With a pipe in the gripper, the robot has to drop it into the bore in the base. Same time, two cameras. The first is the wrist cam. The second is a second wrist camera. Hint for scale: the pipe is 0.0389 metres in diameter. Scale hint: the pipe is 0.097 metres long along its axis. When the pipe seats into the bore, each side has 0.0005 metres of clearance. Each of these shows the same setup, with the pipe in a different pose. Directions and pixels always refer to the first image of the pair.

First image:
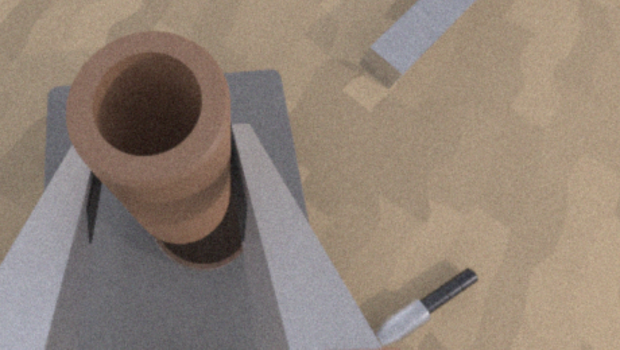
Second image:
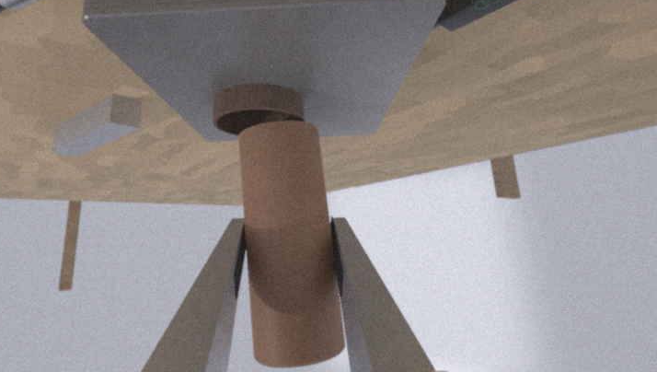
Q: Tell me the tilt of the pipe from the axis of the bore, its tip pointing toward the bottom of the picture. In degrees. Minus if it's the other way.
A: 0
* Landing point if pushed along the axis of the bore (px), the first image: [180, 192]

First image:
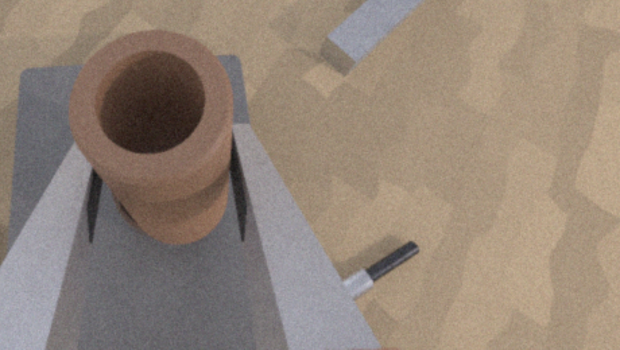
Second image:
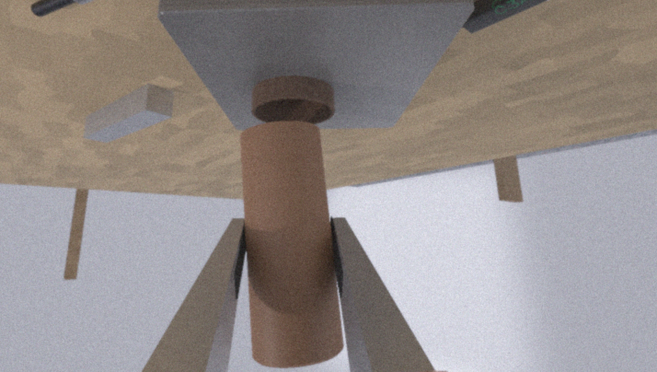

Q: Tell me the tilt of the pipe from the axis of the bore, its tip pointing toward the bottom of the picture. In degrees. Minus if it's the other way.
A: 0
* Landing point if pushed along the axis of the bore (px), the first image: [177, 198]
